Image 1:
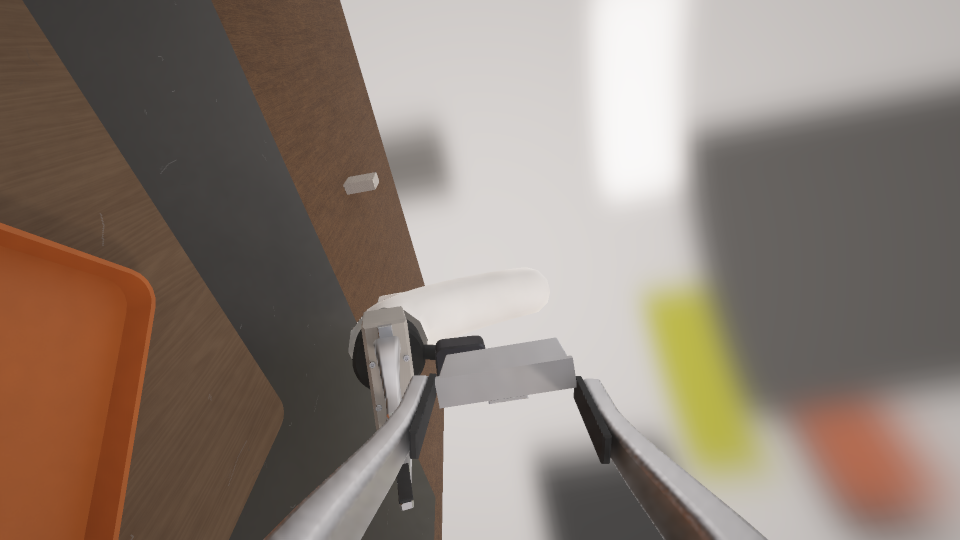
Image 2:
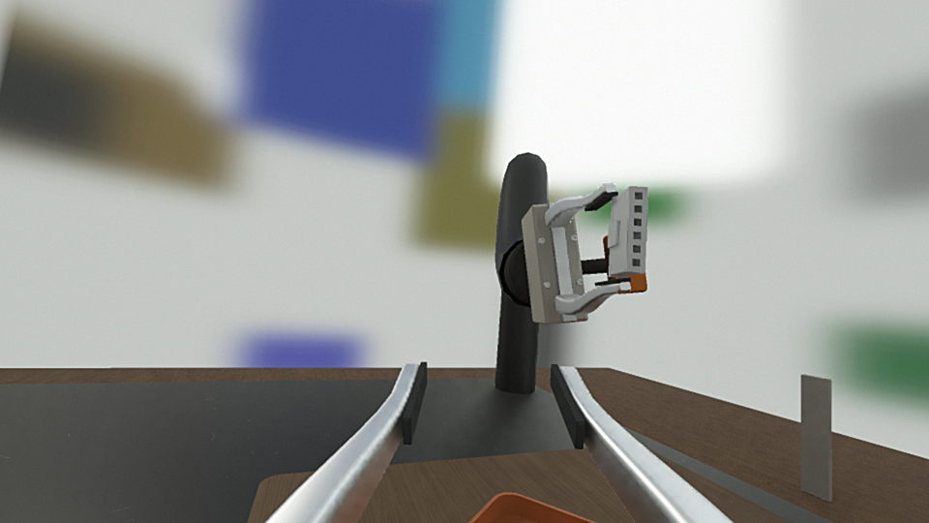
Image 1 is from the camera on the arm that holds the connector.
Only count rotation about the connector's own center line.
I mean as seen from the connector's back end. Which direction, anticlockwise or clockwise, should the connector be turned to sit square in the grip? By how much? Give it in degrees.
10 degrees clockwise
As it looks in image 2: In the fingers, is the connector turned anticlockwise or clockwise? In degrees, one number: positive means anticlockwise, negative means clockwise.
-10
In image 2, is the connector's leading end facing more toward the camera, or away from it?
toward
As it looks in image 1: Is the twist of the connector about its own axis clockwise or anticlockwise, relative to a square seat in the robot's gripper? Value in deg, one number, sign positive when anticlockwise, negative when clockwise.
10
